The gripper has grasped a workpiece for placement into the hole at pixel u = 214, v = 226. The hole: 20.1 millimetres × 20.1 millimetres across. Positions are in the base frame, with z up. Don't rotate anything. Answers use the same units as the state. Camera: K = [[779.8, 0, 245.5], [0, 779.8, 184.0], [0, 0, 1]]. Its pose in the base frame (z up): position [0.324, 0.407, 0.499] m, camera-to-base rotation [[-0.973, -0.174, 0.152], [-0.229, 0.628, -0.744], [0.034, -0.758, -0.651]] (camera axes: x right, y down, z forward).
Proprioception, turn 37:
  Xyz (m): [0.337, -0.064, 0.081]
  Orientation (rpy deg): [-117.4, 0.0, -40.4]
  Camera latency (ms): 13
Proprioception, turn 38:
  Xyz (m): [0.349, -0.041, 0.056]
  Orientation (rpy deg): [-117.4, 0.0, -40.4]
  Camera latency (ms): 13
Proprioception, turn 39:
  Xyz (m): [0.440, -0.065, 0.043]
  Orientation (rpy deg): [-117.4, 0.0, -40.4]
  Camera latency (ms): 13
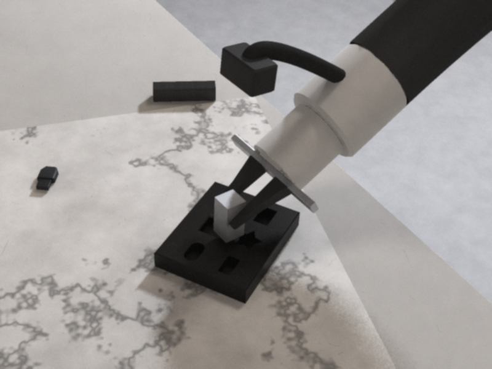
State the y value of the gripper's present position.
-0.065 m

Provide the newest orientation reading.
[-117.4, 0.0, -40.4]

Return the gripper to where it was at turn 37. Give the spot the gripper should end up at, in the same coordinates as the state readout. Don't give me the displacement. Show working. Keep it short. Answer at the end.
Now at [0.440, -0.065, 0.043]
Move by [-0.103, 0.001, 0.038]
x: 0.440 - 0.103 = 0.337
y: -0.065 + 0.001 = -0.064
z: 0.043 + 0.038 = 0.081
=> [0.337, -0.064, 0.081]
